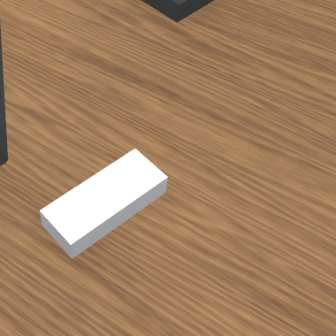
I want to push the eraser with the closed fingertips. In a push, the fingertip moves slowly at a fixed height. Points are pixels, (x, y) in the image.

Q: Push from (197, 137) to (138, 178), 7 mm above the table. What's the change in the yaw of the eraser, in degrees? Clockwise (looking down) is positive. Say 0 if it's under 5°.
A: 0
